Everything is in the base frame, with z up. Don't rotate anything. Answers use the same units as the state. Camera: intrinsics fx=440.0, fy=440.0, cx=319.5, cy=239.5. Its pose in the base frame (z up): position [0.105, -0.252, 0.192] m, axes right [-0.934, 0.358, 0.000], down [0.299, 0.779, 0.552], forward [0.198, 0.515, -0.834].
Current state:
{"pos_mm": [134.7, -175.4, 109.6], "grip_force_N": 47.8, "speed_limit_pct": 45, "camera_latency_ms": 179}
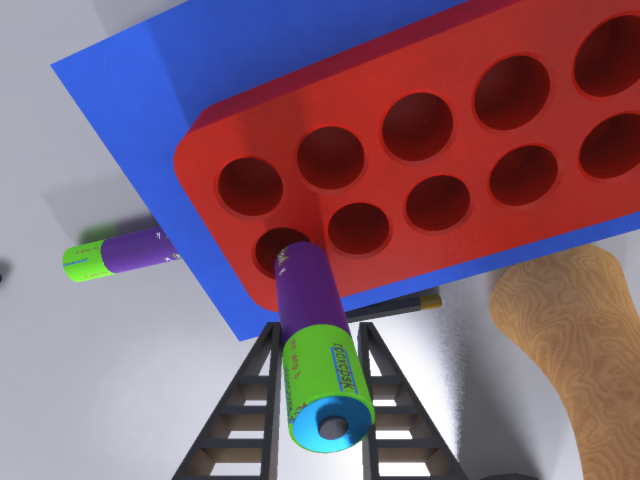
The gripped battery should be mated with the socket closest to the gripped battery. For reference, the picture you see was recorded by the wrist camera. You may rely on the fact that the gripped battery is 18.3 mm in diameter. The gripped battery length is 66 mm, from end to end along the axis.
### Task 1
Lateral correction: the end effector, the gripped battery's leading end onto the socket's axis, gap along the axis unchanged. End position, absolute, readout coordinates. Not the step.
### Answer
[139.0, -180.3, 109.6]
